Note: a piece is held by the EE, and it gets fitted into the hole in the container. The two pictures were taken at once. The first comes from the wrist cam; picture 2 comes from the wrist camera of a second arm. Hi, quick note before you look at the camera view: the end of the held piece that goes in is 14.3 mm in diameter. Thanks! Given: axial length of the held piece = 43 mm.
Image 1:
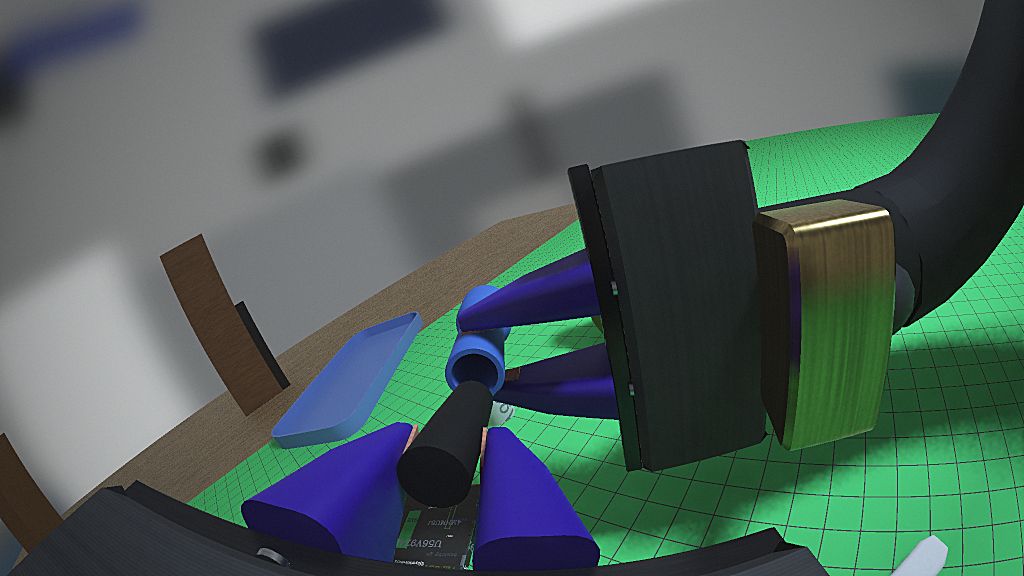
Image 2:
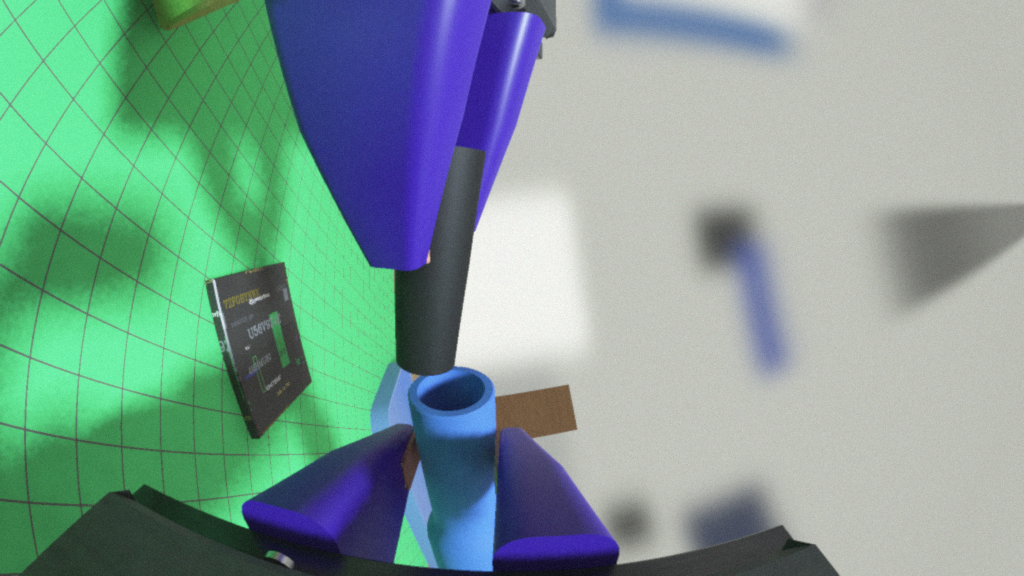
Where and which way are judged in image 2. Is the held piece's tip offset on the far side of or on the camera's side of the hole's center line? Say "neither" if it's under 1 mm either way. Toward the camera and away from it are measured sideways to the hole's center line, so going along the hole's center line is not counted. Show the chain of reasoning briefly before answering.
Image 2: tip at (425, 360), hole at (450, 389)
Image 1: tip at (472, 400), hole at (474, 375)
Let g be the gap along the axis, d the offset away from image 2's camera, and s the offset to the right in image 2
s ≈ -4.7 mm
In image 2 it looks 6.5 mm out along the axis: 0.8 g + 0.6 d + 0.02 s = 6.5
In image 1 it looks 0.7 mm across the axis (right is positive): -0.79 d - 0.62 s = 0.7
Solving: g = 6.1 mm, d = 2.8 mm
So: Far side
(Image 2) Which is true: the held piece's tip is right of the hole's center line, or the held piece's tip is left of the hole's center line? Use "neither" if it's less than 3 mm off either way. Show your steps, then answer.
Tip at (425, 360), hole at (450, 389)
Gap along the axis ≈ 6.1 mm
Pushed straight in, it lands at (428, 383)
Its miss has a component of 21.5 px left
Scale that way ≈ 4.63 px/mm
Offset = 21.5 / 4.63 = 4.6 mm
So: Left
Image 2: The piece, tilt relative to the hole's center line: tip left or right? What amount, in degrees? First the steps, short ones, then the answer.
Tip at (425, 360)
20 mm back along its center line: (431, 268)
If it were straight, that would be at (415, 269)
The difference has a component of 15.8 px right
At about 5.24 px/mm, that's 15.8 / 5.24 = 3.0 mm
Its tail end leans asin(3.0 / 20) = 9° that way, so its tip points left
So: 9° left
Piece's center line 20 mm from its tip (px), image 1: (457, 429)
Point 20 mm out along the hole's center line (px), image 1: (469, 407)
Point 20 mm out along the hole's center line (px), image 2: (443, 303)
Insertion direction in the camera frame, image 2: [0.00, 0.93, 0.36]
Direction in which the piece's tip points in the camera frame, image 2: [-0.14, 0.95, 0.28]
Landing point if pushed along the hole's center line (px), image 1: (474, 390)
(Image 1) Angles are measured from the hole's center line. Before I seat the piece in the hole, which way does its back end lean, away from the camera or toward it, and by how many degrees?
Toward the camera, by 5 degrees.
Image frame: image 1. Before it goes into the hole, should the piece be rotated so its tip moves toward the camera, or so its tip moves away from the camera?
It should be rotated so its tip moves toward the camera.
